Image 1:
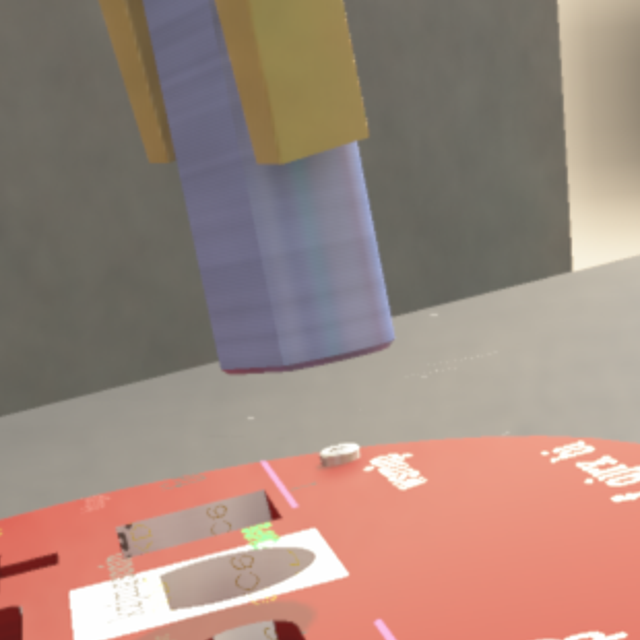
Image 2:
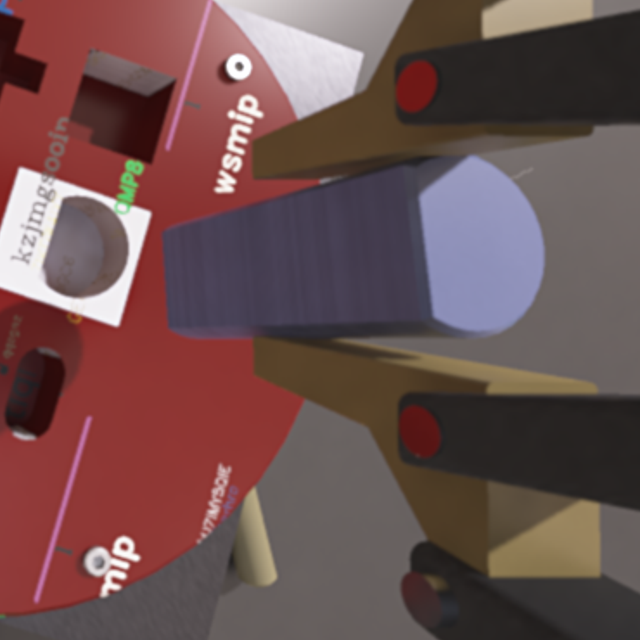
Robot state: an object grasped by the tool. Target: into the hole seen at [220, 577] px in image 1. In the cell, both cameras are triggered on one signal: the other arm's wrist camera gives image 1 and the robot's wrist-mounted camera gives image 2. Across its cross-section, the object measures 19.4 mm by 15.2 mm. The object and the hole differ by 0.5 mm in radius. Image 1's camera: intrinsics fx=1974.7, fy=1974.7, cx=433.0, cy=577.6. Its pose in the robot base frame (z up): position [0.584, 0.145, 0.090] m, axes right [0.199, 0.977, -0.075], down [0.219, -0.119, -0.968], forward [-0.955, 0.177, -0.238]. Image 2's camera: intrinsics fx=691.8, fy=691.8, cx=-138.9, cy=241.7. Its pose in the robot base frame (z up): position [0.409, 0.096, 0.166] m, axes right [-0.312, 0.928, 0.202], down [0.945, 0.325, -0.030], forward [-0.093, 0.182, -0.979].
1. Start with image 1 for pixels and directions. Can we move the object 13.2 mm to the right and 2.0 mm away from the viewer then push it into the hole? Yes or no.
No. That move goes the wrong way. Swing the object's tail end 4.8° toward the viewer, pivoting on its tip. Turn it 18.1° clockwise, as seen from its tail end. Move the object 13.2 mm to the left and 2.0 mm away from the viewer. Then guide it straight in.
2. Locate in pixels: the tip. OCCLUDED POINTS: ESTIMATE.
(302, 363)
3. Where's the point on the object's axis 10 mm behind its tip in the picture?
(281, 265)
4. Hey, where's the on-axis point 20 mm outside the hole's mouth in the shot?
(173, 391)
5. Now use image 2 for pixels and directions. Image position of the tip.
(193, 280)
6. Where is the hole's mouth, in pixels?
(79, 246)
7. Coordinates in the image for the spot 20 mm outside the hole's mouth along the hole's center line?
(125, 238)
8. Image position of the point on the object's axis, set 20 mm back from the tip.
(280, 267)
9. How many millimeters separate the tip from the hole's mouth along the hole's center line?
20.1 mm
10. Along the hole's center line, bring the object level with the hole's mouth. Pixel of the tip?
(137, 282)
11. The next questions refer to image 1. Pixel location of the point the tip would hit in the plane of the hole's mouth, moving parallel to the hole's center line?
(346, 552)
